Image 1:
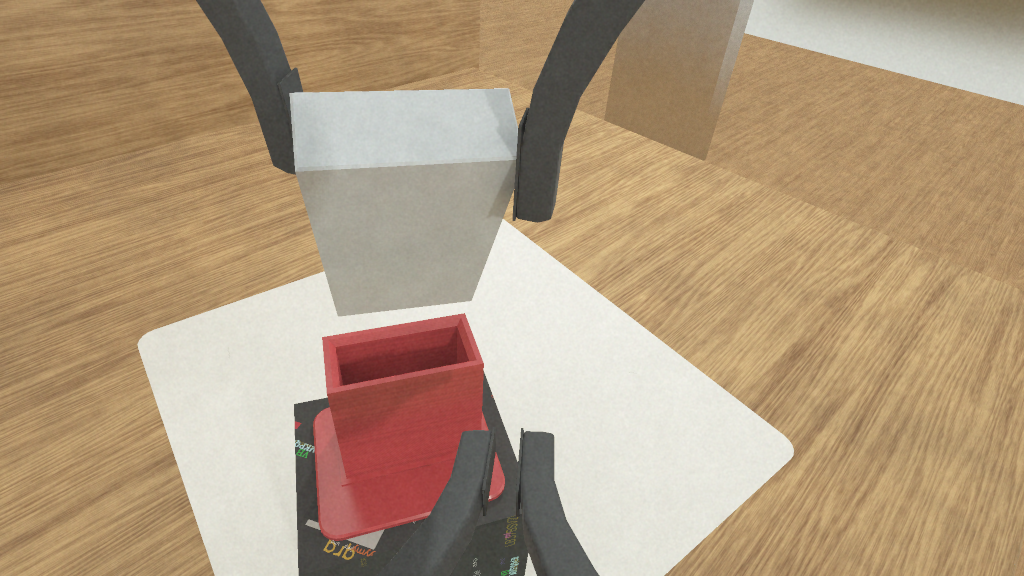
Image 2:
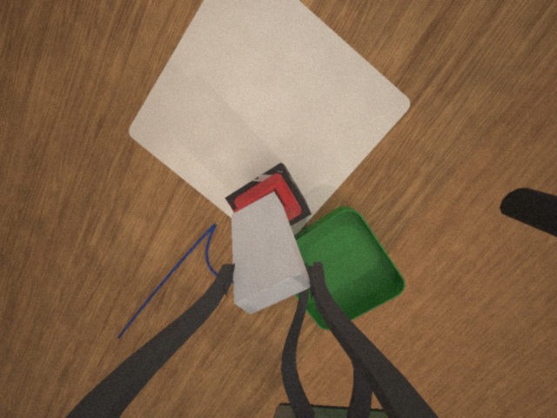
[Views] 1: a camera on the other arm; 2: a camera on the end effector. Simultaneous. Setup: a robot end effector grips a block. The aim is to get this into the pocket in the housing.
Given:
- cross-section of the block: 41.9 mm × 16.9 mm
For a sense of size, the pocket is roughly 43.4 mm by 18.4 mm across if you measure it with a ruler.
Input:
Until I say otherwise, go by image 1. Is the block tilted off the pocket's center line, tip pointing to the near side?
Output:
No
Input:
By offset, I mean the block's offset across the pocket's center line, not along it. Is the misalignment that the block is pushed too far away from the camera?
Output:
Yes
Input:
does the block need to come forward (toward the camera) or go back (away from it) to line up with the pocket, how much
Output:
forward, 4 mm
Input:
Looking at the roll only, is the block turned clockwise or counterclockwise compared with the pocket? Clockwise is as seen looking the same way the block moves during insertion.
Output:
Clockwise
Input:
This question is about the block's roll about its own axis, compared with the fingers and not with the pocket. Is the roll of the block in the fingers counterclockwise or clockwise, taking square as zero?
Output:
Counterclockwise
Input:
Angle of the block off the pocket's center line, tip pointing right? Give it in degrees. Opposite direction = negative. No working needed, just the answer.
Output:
-2
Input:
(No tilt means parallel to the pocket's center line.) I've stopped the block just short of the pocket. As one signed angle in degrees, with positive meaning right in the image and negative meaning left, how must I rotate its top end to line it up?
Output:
-2°
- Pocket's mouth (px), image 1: (401, 350)
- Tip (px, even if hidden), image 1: (403, 284)
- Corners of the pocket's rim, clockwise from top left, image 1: (334, 342), (457, 321), (469, 357), (338, 382)
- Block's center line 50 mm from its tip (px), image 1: (406, 208)
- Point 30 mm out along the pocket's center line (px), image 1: (395, 282)
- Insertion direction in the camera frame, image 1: [-0.06, 0.77, 0.63]
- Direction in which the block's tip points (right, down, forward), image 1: [-0.20, 0.36, 0.91]
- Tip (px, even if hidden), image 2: (257, 209)
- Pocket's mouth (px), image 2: (261, 209)
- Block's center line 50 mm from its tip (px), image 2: (265, 252)
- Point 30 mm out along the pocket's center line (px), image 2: (255, 216)
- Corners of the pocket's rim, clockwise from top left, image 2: (238, 212), (274, 190), (284, 206), (247, 227)
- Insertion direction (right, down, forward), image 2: [0.09, -0.19, 0.98]
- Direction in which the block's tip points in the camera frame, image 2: [-0.17, -0.60, 0.78]
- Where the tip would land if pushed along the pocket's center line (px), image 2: (261, 204)
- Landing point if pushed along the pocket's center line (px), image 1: (408, 340)
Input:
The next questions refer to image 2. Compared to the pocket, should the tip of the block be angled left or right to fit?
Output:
Right.
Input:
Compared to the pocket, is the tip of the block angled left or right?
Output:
Left.
